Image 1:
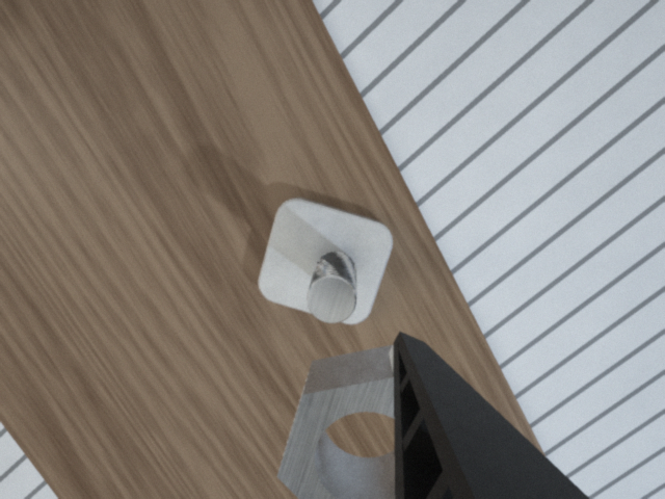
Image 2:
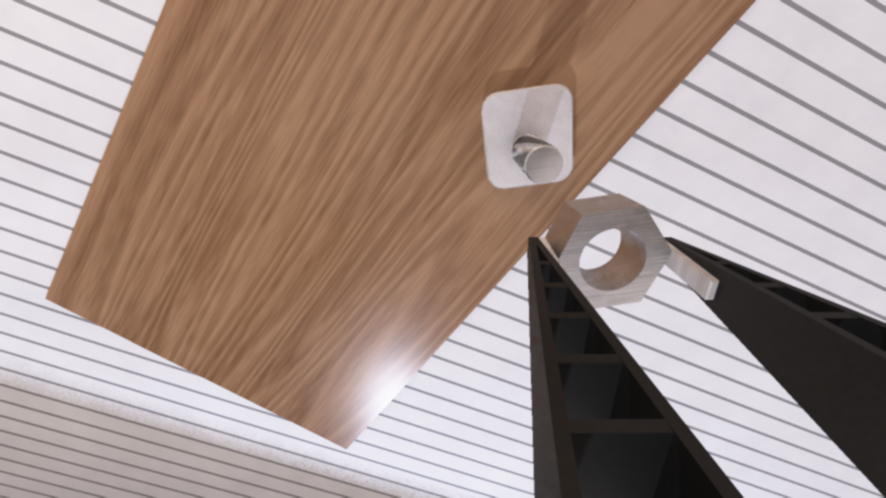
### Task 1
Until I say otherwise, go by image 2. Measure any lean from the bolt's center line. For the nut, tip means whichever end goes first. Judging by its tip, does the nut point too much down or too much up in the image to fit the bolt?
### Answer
down

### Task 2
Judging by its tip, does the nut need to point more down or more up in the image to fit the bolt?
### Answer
up

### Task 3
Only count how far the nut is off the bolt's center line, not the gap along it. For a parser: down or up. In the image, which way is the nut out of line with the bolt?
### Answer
down

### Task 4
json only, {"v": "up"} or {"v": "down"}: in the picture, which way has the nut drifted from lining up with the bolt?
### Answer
{"v": "down"}

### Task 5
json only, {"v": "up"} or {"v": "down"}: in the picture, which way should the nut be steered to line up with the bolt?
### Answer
{"v": "up"}

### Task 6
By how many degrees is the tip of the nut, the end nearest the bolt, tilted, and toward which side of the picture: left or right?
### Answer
3° to the left

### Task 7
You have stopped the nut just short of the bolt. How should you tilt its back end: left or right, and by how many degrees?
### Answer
Left, 3°

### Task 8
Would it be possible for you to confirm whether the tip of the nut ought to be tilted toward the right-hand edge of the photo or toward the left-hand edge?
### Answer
It ought to be tilted toward the right-hand edge.
